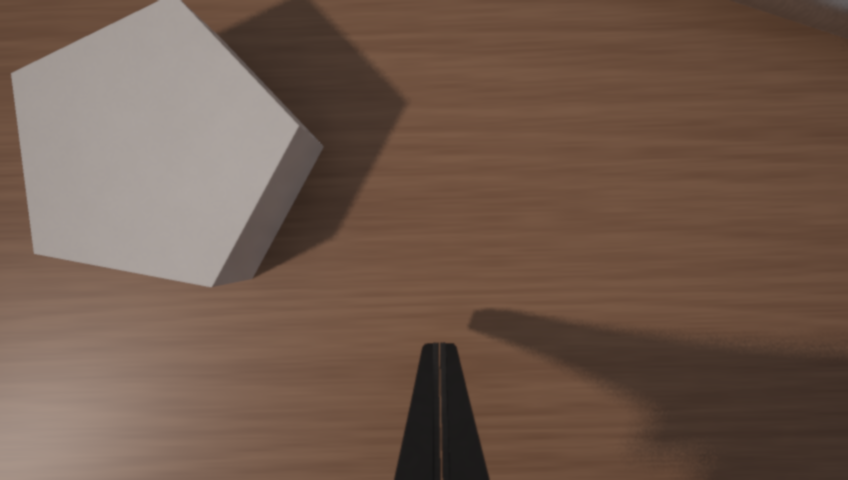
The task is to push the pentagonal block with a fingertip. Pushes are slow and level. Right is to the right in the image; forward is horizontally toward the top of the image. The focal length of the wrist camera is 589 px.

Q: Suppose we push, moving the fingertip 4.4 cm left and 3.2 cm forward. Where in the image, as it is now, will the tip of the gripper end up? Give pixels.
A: [233, 200]

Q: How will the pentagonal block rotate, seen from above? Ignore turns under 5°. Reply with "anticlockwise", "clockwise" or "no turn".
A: no turn
